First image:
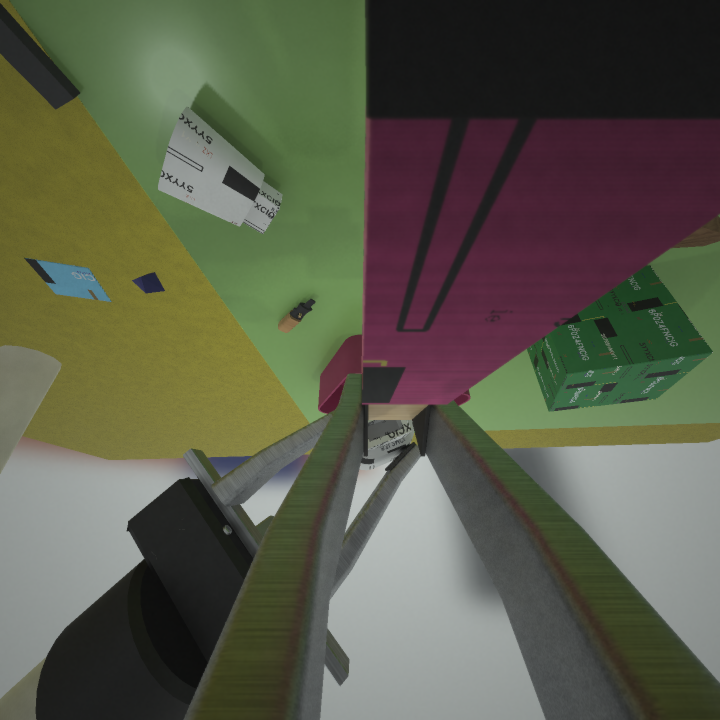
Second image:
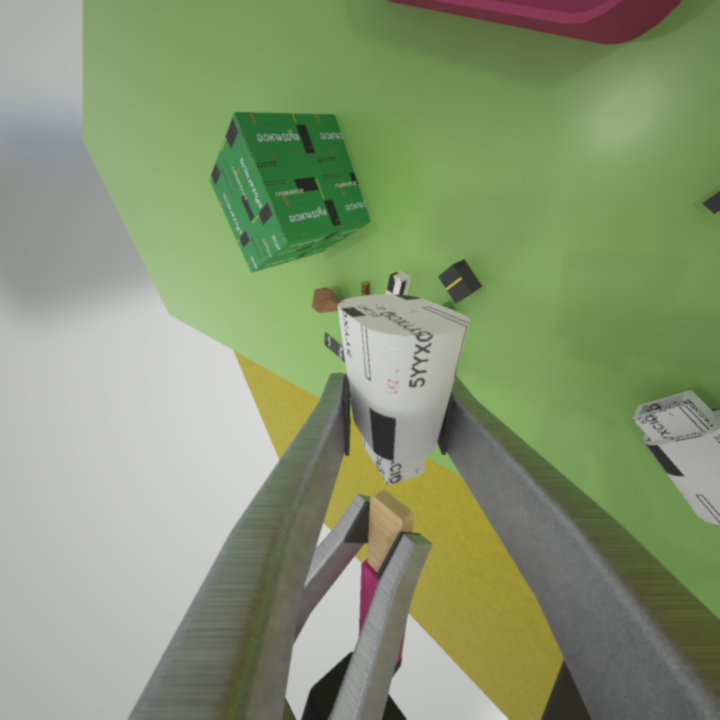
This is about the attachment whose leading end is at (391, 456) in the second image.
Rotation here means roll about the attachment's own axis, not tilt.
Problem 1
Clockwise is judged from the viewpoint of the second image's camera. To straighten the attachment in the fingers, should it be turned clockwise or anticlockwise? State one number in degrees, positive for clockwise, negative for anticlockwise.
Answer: 22
